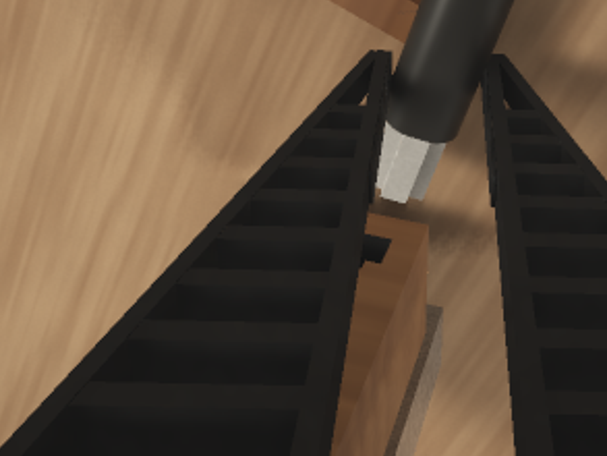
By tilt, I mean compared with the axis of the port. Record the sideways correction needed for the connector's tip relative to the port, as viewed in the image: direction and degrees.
Right, 17.1°

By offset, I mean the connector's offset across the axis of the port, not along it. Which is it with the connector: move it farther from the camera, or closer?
Move it closer to the camera, 0.9 mm.

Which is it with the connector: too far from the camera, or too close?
Too far from the camera, 0.9 mm.

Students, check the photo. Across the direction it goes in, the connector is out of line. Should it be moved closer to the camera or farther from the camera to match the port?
Closer

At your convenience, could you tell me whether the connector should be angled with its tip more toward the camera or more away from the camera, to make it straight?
Toward

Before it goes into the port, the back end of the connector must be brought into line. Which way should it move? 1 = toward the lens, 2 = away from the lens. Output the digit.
2

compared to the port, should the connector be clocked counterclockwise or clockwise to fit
clockwise

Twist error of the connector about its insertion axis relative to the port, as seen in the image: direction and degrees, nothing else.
counterclockwise 14.3°

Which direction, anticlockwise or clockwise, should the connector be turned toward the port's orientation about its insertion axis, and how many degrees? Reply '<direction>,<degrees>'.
clockwise,14.3

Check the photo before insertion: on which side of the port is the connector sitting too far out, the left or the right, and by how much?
The right, 7.1 mm
